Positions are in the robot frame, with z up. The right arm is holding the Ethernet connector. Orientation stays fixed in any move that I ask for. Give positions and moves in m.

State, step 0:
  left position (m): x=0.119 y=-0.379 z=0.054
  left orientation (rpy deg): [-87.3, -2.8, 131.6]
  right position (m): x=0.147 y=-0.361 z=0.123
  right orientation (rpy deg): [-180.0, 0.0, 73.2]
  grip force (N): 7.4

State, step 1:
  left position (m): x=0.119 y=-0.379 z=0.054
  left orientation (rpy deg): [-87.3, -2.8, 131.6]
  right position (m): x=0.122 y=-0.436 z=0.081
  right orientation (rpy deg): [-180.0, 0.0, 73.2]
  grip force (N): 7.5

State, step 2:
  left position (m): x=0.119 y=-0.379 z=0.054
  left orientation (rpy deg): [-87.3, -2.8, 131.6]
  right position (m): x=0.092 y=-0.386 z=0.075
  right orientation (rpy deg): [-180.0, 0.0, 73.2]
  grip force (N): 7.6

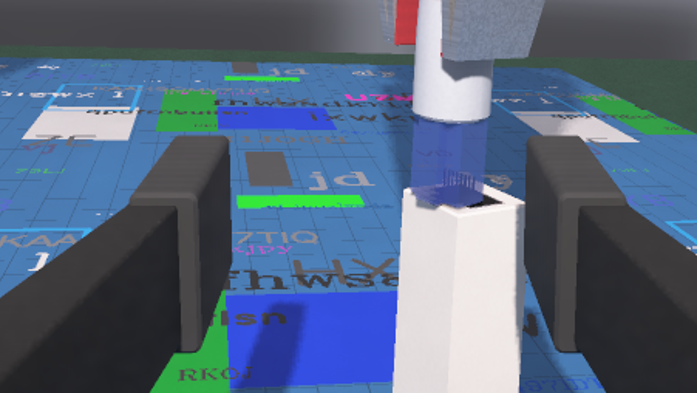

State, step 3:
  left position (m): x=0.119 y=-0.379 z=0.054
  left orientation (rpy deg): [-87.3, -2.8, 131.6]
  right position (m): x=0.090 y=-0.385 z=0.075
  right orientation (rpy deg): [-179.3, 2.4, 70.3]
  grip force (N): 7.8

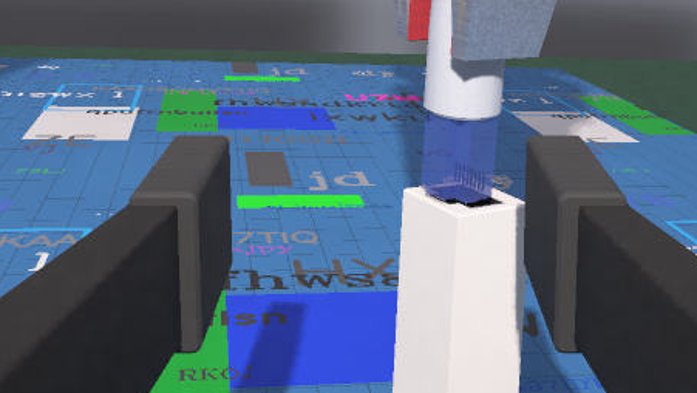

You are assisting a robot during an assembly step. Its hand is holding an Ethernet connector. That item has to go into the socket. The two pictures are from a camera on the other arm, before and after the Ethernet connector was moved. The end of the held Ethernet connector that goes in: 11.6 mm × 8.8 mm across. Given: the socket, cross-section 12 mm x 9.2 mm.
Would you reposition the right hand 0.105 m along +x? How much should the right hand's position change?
x=0.105 y=0.000 z=0.000

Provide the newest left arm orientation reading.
[-87.3, -2.8, 131.6]

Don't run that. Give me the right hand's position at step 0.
x=0.147 y=-0.361 z=0.123
